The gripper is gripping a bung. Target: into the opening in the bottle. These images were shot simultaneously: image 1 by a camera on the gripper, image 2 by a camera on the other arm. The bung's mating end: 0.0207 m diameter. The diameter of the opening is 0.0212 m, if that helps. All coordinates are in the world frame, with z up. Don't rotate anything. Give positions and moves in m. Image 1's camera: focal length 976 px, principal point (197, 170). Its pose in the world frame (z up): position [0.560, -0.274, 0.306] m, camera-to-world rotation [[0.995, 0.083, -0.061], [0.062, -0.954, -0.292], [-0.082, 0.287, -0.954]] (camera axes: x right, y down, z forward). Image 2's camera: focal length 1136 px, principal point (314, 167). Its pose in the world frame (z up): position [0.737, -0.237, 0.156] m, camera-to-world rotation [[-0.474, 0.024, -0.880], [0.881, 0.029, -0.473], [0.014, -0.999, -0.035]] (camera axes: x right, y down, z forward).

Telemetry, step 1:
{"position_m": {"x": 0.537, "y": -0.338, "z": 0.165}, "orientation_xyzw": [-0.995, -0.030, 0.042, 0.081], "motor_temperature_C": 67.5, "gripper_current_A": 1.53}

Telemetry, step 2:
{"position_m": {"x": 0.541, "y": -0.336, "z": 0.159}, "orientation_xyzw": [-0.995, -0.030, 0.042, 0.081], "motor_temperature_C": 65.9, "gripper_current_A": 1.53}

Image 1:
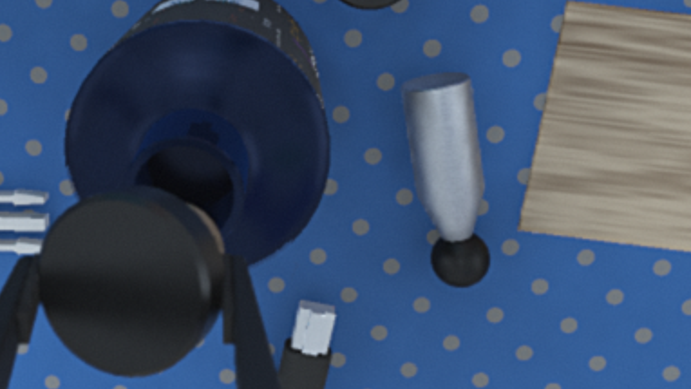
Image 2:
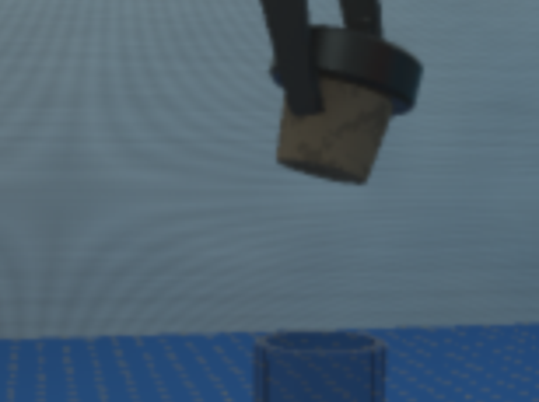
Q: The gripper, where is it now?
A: {"x": 0.541, "y": -0.336, "z": 0.159}

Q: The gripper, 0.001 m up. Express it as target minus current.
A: {"x": 0.000, "y": 0.000, "z": 0.001}

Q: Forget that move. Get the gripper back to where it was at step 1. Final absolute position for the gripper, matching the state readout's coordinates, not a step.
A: {"x": 0.537, "y": -0.338, "z": 0.165}
